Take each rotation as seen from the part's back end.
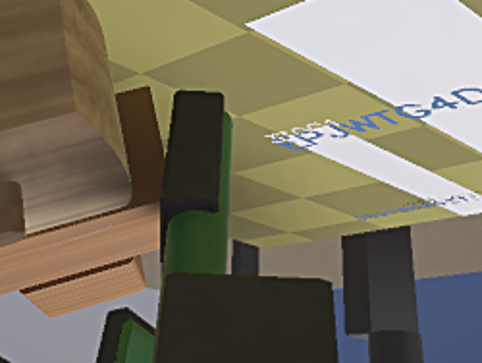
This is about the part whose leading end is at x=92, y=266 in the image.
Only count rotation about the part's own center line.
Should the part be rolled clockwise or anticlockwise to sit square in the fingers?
Clockwise
